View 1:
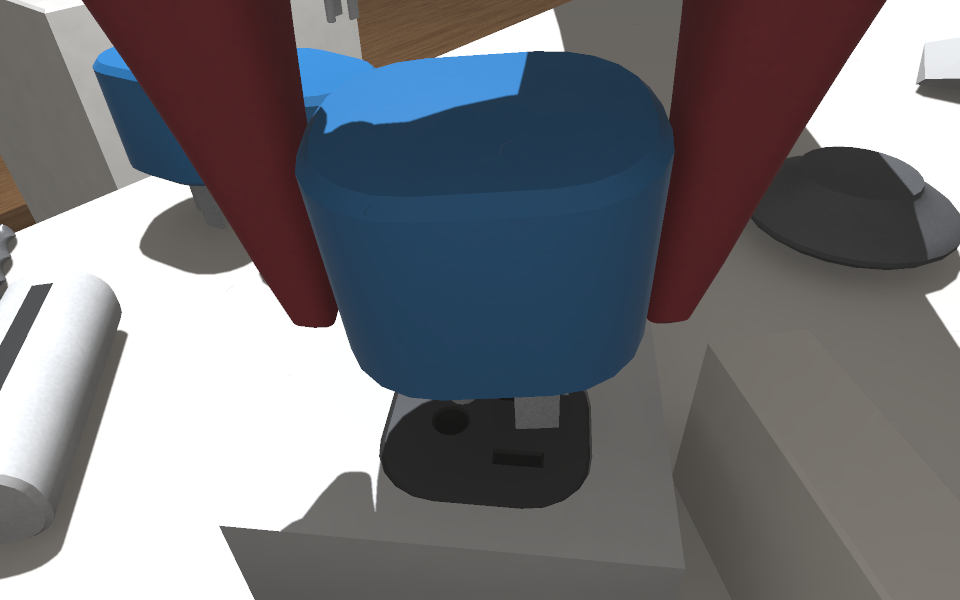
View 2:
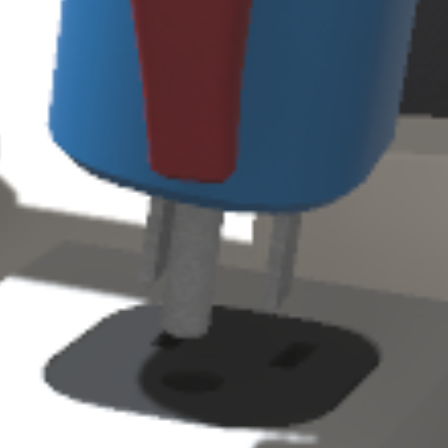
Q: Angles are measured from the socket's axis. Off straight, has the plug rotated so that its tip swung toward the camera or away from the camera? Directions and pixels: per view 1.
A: Away from the camera
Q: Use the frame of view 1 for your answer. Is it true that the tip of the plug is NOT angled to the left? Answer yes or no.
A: yes
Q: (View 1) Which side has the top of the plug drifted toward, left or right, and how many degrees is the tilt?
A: Left, 3°
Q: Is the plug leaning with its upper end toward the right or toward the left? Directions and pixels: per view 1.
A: Its upper end is leaning toward the left.
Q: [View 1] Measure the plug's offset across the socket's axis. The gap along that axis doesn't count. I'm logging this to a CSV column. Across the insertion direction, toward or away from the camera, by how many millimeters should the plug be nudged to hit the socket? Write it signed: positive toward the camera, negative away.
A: 2
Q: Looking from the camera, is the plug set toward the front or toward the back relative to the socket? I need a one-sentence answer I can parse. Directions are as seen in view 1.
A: It is set toward the back.
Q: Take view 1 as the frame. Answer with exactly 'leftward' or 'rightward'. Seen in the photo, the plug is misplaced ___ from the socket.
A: rightward
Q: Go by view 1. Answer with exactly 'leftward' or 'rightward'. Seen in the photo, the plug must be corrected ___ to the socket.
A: leftward
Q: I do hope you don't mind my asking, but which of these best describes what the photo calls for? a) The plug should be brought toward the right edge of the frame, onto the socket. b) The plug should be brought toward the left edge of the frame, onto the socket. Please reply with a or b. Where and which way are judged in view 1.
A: b
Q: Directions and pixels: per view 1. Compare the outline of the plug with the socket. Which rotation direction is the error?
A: Counterclockwise
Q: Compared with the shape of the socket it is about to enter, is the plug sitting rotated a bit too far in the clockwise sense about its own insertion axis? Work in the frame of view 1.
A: No
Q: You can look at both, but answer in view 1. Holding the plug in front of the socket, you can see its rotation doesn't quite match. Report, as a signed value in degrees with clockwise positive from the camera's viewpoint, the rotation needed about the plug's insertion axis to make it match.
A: +6 degrees
